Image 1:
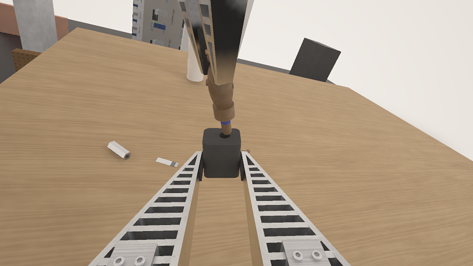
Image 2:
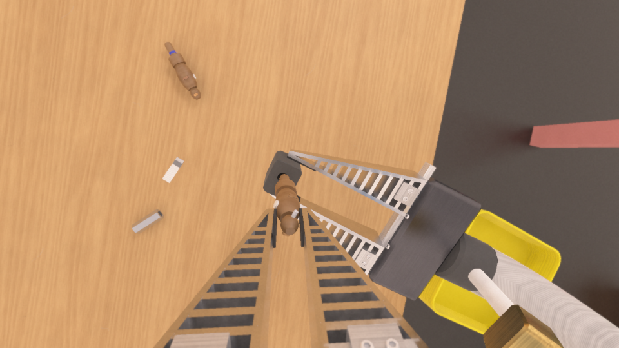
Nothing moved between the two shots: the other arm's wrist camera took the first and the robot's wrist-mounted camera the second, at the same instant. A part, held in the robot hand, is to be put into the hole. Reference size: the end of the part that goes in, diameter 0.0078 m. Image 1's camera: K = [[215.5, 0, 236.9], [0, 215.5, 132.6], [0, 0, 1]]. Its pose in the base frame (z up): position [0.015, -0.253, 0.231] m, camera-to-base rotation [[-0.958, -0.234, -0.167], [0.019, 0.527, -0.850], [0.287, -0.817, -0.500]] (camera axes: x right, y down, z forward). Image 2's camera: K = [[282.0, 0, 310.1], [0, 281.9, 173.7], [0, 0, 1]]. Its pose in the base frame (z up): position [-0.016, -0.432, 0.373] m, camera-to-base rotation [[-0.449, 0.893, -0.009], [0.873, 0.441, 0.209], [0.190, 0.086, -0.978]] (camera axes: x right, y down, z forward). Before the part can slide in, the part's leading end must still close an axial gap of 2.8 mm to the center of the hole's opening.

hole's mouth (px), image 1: (224, 135)
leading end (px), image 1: (227, 132)
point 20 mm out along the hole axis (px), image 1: (225, 113)
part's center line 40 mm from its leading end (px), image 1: (220, 88)
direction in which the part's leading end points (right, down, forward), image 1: [0.08, 0.77, 0.64]
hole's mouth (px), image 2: (282, 177)
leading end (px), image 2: (284, 177)
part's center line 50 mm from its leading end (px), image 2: (288, 212)
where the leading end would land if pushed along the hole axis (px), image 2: (284, 176)
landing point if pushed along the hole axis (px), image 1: (227, 135)
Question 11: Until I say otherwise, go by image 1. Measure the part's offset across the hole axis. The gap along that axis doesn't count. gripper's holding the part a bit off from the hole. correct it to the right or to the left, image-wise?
to the left
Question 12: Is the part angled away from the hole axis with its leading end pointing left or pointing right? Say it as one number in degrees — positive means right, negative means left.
7
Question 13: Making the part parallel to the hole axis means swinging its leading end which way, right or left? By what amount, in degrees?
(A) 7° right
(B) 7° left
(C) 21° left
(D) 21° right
B
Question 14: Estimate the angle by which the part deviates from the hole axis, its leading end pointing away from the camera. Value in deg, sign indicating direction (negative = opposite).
7
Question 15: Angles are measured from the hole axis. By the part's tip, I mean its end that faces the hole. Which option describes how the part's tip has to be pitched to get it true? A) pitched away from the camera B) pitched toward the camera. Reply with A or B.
B
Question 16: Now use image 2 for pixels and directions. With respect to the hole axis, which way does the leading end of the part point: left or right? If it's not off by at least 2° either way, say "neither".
left
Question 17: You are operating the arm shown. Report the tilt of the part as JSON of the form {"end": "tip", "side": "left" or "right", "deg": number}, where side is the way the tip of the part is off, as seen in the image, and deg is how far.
{"end": "tip", "side": "left", "deg": 3}
